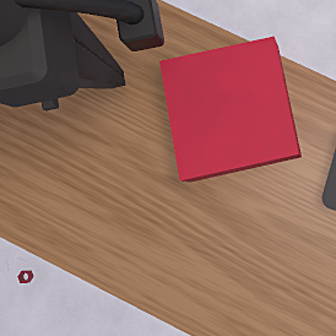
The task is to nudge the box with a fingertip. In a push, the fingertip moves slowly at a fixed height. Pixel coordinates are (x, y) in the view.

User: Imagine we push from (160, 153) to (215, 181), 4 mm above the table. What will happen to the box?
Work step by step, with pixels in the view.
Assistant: In the view, it goes mostly right.
The center of mass is at (231, 110).
The push's line passes below the center of mass.
Pushing right, below the center of mass, turns it counterclockwise.
Answer: It slides, and turns counterclockwise by about 25° (seen from above).
